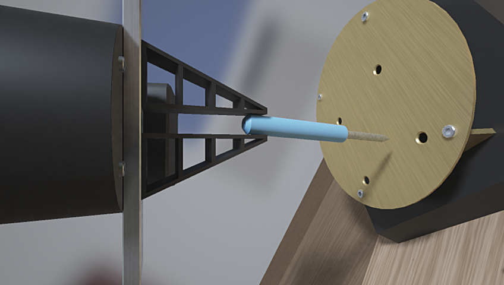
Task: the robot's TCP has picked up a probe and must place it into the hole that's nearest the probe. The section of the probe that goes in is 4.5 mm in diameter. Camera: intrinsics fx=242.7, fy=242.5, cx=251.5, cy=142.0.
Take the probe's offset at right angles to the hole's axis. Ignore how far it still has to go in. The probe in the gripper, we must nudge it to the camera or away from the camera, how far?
To the camera, 14.5 mm.

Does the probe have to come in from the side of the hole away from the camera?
Yes

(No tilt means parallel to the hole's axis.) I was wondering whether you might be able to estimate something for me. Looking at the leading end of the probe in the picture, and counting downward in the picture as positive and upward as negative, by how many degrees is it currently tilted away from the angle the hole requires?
+6.3°

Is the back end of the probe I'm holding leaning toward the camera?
Yes.

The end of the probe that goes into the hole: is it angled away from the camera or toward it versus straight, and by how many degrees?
Away from the camera, 9.0°

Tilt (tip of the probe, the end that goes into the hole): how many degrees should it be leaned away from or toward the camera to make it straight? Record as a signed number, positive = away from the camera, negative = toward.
-9.0°
